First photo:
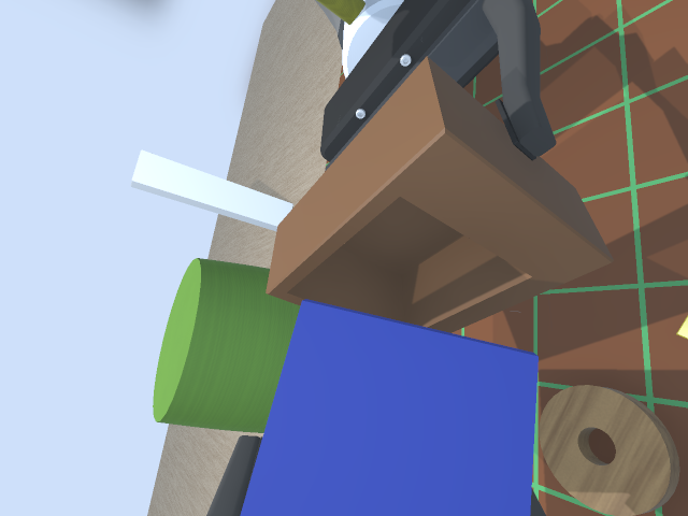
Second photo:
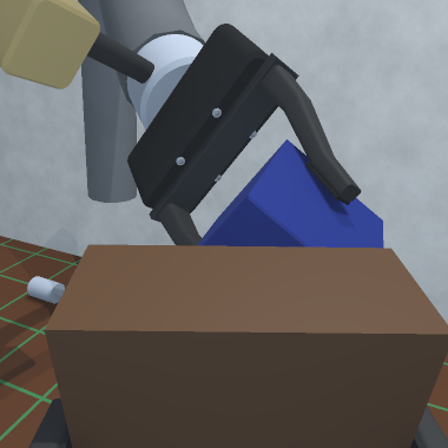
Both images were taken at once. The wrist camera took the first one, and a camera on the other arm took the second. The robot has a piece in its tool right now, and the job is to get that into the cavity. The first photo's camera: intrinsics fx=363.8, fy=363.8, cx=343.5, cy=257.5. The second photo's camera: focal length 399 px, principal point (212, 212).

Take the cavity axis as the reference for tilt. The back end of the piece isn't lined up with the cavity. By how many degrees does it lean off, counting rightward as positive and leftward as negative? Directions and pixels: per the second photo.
+20°

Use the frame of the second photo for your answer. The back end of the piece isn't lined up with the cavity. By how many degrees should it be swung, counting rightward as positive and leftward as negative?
-20°

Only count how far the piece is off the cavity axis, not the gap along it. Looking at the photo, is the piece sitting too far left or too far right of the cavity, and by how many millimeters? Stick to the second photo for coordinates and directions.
Too far right, 3.5 mm

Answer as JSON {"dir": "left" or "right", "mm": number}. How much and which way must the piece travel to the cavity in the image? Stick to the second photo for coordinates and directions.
{"dir": "left", "mm": 3.5}

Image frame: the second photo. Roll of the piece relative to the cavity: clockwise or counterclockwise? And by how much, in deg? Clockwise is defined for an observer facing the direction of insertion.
34 deg counterclockwise

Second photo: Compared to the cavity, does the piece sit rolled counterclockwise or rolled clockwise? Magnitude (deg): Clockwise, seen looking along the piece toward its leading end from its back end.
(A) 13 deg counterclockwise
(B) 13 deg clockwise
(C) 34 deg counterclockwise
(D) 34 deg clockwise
C

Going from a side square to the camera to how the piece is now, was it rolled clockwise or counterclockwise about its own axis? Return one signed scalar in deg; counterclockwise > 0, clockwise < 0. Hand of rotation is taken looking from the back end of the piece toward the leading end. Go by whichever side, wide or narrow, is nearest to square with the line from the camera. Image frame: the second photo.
21
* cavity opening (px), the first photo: (403, 285)
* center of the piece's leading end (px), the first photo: (400, 340)
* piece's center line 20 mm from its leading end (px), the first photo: (388, 406)
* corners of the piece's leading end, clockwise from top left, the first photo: (306, 298), (533, 352), (463, 368), (321, 333)
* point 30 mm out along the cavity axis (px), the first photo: (411, 371)
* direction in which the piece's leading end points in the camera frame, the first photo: [0.23, -0.91, 0.34]
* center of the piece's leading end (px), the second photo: (261, 299)
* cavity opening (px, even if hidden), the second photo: (256, 337)
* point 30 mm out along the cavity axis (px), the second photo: (249, 280)
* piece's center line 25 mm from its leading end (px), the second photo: (276, 262)
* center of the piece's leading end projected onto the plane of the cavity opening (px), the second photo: (268, 338)
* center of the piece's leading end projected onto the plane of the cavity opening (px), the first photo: (396, 289)

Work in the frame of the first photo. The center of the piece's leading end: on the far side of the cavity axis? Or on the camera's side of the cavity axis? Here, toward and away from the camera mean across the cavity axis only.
far side

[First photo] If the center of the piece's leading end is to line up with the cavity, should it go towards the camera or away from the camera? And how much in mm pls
2.5 mm towards
